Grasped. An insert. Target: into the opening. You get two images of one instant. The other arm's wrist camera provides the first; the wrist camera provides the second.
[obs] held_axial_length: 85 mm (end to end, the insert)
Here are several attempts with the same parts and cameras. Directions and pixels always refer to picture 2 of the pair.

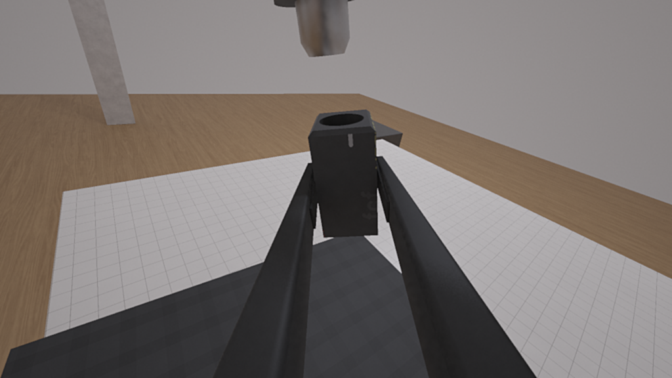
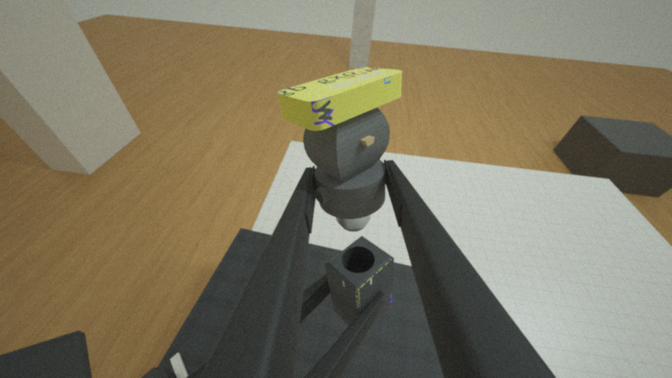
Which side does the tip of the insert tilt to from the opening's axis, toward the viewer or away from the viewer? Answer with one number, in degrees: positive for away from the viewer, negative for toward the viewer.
0
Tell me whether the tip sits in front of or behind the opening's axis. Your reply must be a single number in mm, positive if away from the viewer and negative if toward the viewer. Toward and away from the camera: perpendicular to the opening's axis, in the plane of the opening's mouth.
+5.1
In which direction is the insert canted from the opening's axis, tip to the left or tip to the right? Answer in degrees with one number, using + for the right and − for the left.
0
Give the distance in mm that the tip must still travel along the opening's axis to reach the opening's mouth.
29.1 mm

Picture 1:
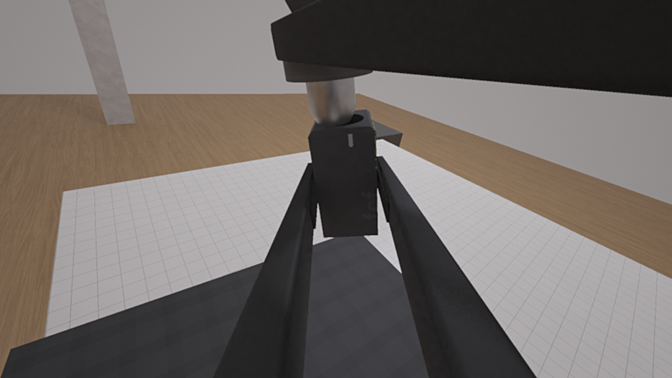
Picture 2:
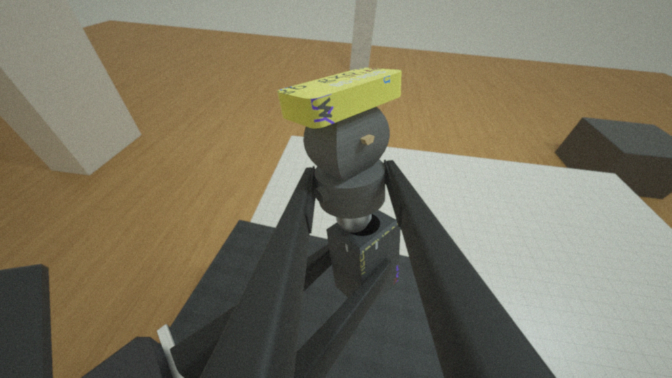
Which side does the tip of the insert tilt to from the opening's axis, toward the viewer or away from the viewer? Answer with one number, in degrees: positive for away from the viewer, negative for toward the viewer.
0
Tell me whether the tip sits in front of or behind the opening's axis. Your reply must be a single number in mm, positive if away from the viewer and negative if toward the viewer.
0.0
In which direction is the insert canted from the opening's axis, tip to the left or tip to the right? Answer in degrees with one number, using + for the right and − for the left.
0
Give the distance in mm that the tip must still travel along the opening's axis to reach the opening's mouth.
0.4 mm

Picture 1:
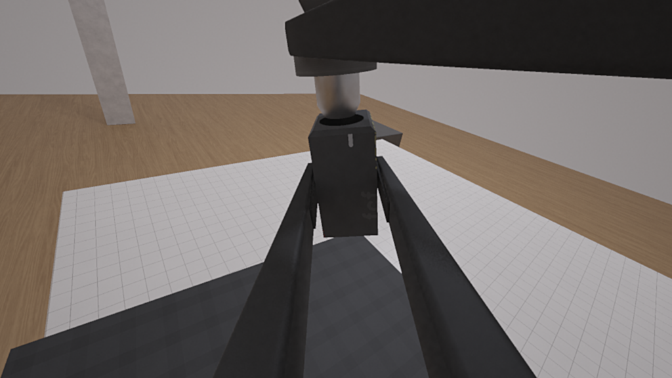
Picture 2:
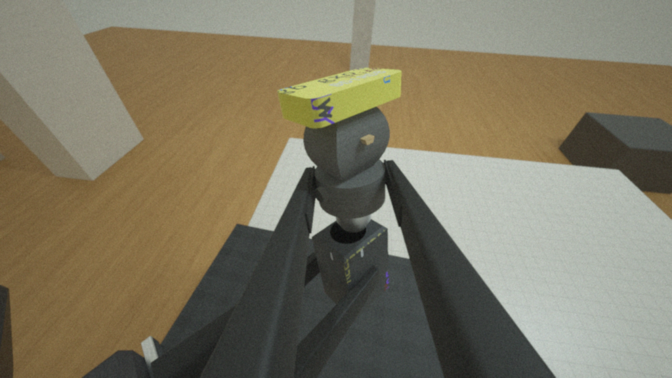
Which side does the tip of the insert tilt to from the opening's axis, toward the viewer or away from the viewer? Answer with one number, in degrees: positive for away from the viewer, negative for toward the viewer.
0
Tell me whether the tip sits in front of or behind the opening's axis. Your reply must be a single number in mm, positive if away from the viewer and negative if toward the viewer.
+4.9
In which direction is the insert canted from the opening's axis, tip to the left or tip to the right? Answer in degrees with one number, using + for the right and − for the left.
-1
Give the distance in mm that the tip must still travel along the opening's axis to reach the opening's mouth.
0.8 mm
